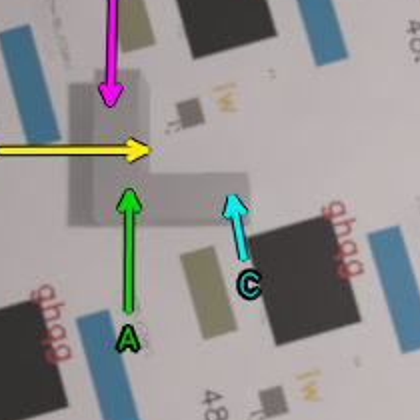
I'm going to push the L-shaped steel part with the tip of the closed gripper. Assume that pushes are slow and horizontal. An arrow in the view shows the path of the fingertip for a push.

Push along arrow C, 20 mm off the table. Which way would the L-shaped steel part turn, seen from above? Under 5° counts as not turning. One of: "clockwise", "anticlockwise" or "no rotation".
anticlockwise
